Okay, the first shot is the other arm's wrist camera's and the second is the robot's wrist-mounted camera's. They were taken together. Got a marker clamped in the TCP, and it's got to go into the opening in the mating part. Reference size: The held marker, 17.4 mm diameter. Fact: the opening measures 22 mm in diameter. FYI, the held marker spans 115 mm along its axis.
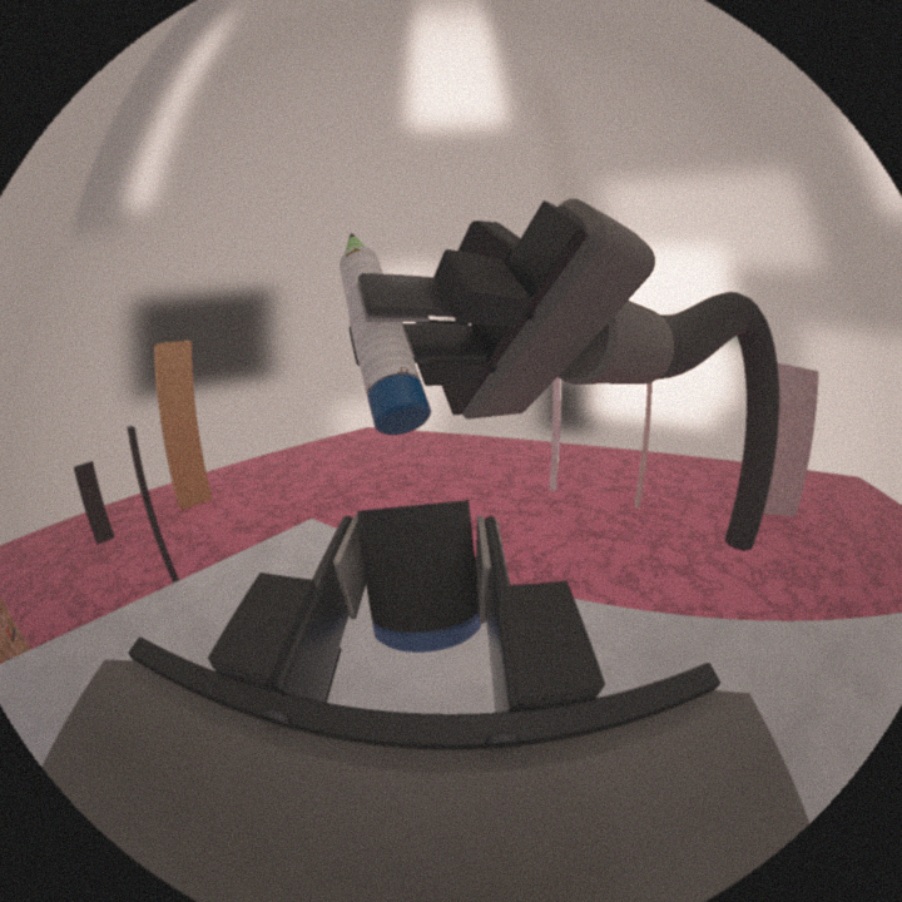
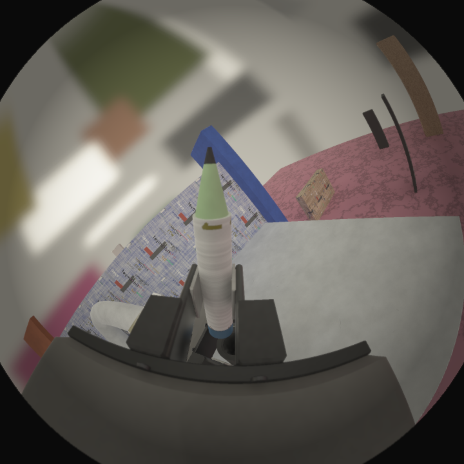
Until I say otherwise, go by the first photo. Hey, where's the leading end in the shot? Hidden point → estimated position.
[404, 422]

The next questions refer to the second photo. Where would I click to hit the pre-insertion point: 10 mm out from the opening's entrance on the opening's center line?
[231, 338]

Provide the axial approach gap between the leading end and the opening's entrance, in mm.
24.3

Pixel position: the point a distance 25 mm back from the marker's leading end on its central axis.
[218, 308]

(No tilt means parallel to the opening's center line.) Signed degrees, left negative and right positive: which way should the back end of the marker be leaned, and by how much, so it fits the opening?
-17°

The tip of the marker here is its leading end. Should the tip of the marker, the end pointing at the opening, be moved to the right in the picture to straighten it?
Yes

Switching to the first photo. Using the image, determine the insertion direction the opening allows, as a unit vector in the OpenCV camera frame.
[0.11, 0.98, -0.14]

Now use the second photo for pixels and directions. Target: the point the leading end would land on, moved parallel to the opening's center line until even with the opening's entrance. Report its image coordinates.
[231, 341]

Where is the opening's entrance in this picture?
[235, 342]

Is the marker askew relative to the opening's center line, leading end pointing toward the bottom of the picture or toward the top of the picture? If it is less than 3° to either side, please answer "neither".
down

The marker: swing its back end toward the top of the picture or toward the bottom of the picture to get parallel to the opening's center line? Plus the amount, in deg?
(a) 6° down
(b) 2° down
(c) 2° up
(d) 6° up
a

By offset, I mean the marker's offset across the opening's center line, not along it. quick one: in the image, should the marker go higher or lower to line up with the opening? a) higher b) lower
b

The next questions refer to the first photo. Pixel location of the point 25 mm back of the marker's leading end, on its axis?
[385, 358]

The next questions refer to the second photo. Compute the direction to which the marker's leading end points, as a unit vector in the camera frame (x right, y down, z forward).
[0.01, 0.92, 0.38]

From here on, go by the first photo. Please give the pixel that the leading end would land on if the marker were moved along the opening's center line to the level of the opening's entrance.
[411, 506]

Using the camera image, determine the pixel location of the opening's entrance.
[413, 505]

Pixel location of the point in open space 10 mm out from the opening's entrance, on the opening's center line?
[409, 472]

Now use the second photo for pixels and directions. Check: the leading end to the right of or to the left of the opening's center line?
left

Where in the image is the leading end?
[220, 329]

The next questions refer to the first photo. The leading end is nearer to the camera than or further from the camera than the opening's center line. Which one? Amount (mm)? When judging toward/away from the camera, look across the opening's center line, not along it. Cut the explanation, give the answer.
3.8 mm nearer

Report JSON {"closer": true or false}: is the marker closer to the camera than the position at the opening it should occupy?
{"closer": true}

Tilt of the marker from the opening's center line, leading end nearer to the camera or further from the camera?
nearer

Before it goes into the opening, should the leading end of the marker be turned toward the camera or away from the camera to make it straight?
away
